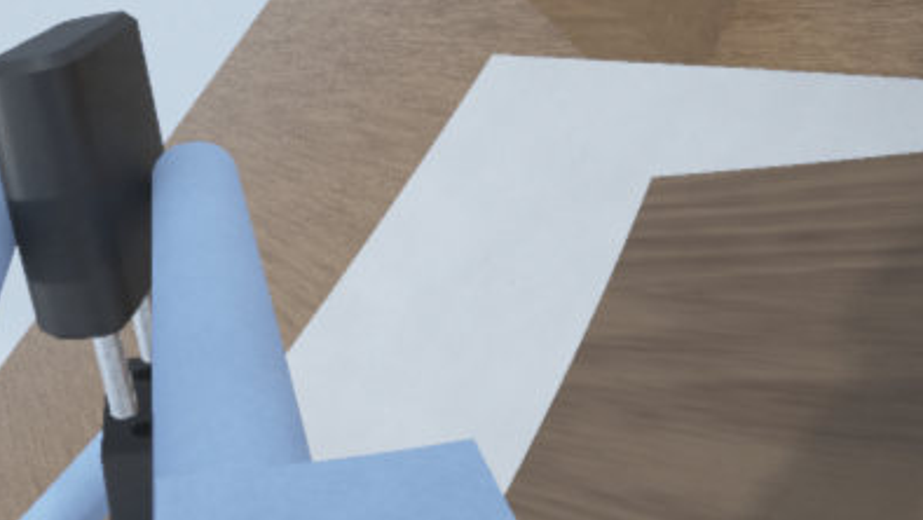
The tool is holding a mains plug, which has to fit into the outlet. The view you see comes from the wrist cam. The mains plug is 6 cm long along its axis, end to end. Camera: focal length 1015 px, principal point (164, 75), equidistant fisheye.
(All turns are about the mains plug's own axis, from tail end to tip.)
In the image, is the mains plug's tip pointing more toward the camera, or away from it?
Away
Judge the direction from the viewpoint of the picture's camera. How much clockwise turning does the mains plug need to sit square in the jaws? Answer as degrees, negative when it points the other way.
-14
